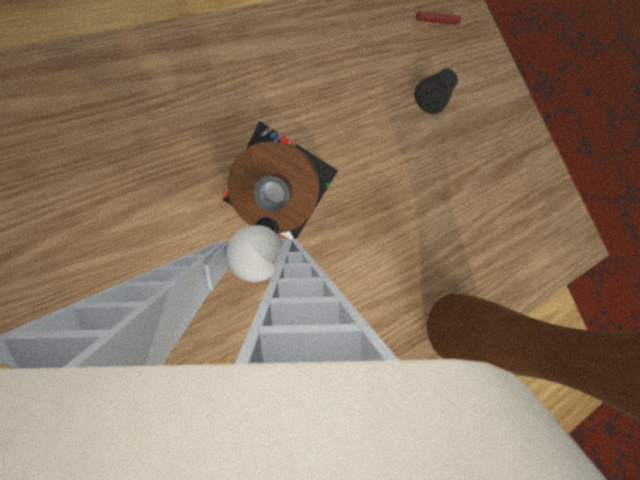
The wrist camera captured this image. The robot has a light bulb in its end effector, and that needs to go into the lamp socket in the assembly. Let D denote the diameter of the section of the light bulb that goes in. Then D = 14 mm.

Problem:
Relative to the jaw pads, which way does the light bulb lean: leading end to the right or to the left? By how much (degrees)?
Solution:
0°
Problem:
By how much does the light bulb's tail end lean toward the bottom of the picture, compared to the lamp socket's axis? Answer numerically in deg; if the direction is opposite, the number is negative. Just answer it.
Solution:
7
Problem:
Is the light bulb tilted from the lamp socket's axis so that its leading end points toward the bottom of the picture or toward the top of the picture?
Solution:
Up
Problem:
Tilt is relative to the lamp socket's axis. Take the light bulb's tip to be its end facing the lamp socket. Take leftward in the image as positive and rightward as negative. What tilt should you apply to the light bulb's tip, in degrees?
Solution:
-2°
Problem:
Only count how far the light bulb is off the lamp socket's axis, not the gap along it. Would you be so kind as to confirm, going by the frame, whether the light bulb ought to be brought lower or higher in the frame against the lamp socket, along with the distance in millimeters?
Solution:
Higher, 15.6 mm
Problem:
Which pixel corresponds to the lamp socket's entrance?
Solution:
(271, 194)
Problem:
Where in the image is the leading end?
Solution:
(267, 227)
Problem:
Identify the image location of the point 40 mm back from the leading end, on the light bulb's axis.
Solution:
(251, 264)
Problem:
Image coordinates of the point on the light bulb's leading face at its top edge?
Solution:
(266, 216)
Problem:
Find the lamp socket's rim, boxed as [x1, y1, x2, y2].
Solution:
[259, 182, 283, 206]
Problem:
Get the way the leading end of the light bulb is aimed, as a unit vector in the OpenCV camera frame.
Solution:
[0.01, -0.46, 0.89]
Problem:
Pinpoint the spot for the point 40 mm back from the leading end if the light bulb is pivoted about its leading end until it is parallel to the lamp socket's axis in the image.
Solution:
(246, 253)
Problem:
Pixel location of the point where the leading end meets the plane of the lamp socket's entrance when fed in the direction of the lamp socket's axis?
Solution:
(274, 218)
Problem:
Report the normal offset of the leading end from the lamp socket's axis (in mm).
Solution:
15.6 mm
